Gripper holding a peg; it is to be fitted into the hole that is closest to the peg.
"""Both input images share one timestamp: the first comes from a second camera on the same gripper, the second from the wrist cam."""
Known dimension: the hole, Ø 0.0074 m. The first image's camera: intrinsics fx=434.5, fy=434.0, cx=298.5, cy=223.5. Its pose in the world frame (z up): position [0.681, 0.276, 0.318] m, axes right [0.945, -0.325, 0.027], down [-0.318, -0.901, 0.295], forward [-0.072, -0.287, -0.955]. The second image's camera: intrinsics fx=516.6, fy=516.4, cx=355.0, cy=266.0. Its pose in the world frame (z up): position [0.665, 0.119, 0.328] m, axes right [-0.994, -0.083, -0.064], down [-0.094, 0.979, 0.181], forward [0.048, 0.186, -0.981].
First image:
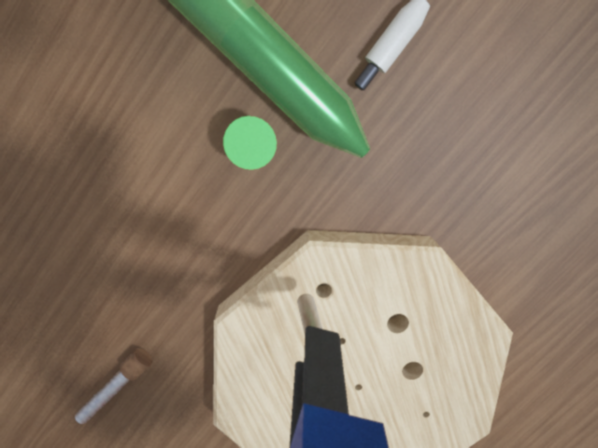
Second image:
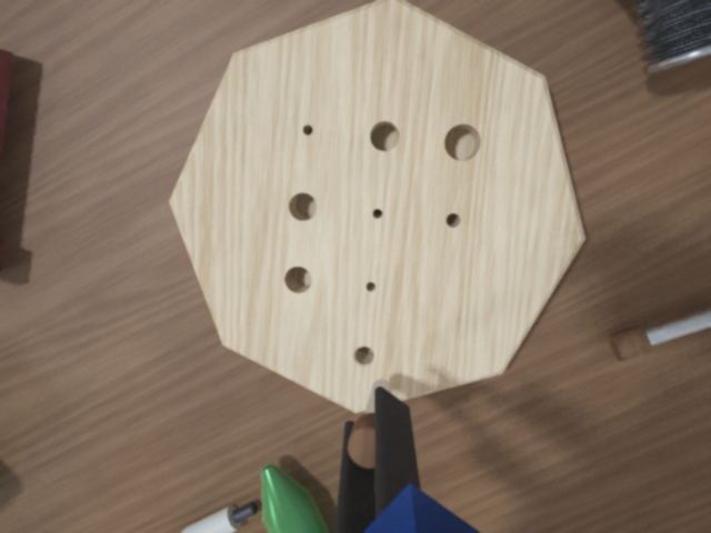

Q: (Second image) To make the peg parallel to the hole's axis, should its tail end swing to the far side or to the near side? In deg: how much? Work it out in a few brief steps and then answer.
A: Tip at (381, 388)
50 mm back along its center line: (368, 448)
If it were straight, that would be at (379, 468)
The difference has a component of 18.8 px to the near side
At about 3.55 px/mm, that's 18.8 / 3.55 = 5.3 mm
Its tail end leans asin(5.3 / 50) = 6° that way, so its tip points to the far side
Final answer: Far side, 6 deg
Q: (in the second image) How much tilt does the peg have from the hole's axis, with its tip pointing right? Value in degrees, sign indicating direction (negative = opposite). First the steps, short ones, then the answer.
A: Tip at (381, 388)
50 mm back along its center line: (368, 448)
If it were straight, that would be at (379, 468)
The difference has a component of 12.0 px left
At about 3.89 px/mm, that's 12.0 / 3.89 = 3.1 mm
Its tail end leans asin(3.1 / 50) = 4° that way, so its tip points right
Final answer: 4
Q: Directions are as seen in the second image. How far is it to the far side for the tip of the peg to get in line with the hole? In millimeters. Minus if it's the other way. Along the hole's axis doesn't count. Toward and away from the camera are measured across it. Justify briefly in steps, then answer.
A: The second image: tip at (381, 388), hole at (364, 356)
The first image: tip at (305, 300), hole at (324, 291)
Let g be the gap along the axis, d the offset away from the second image's camera, and s the offset to the right in the second image
s ≈ 7.3 mm
In the second image it looks 10.3 mm out along the axis: 0.35 g + 0.94 d - 0.05 s = 10.3
In the first image it looks 2.5 mm out along the axis: 0.44 g - 0.88 d + 0.14 s = 2.5
Solving: g = 14.9 mm, d = 5.8 mm
Final answer: -5.8
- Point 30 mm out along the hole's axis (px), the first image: (330, 326)
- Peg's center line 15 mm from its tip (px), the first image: (310, 321)
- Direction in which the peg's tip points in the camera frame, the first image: [-0.12, -0.37, 0.92]
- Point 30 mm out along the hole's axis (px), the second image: (360, 389)
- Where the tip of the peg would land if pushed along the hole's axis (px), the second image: (382, 372)
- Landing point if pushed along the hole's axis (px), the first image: (304, 285)
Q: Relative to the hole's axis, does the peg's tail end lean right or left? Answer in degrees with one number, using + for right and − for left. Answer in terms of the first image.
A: 5
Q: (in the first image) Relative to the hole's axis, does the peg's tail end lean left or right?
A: Right
